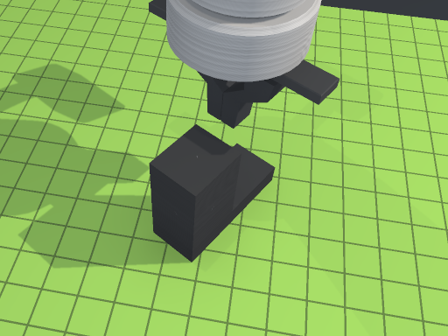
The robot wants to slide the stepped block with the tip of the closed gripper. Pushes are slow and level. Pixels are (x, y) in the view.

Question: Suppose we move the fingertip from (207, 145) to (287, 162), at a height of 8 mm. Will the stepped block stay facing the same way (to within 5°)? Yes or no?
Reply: No
